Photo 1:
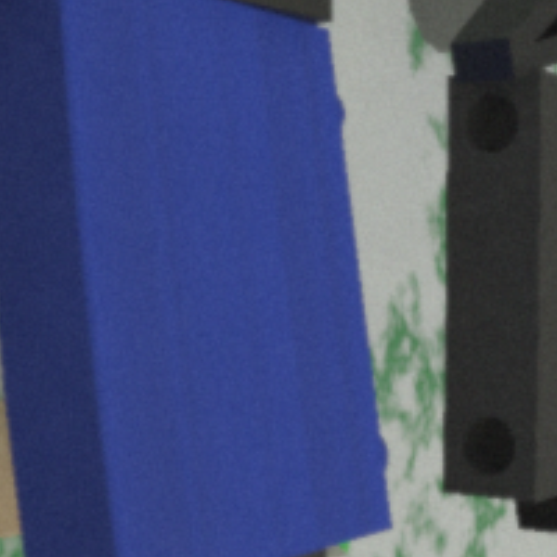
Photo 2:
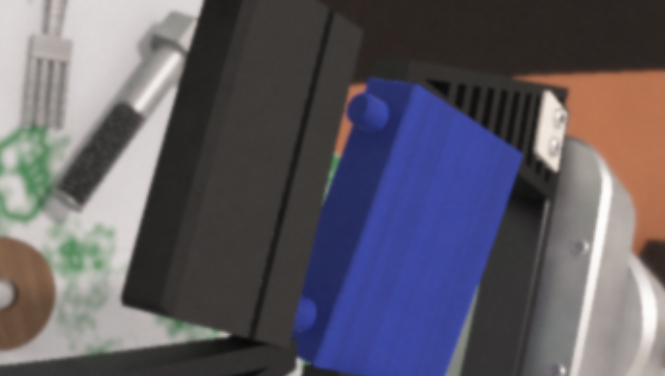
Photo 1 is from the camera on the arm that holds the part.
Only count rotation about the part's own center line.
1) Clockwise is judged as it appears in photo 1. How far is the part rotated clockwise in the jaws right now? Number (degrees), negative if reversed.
-9

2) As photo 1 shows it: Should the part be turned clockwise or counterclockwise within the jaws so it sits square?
clockwise
